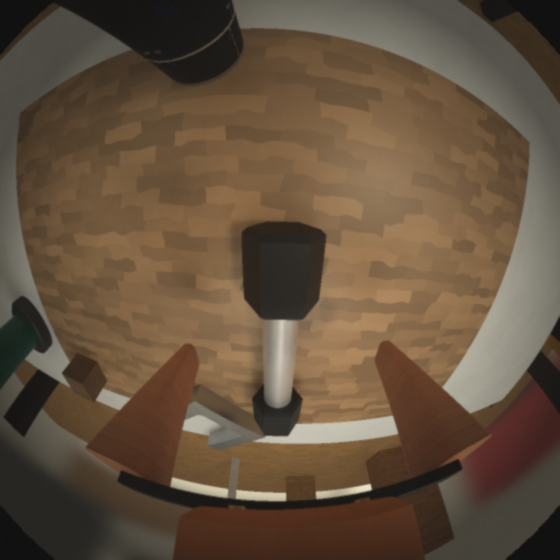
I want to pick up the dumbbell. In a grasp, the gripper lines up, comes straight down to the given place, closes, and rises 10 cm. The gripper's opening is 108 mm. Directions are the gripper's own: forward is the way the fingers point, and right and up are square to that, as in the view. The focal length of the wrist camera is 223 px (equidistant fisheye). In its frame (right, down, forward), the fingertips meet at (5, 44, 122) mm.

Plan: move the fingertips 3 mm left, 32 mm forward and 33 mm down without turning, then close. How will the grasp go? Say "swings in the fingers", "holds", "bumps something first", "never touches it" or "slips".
holds
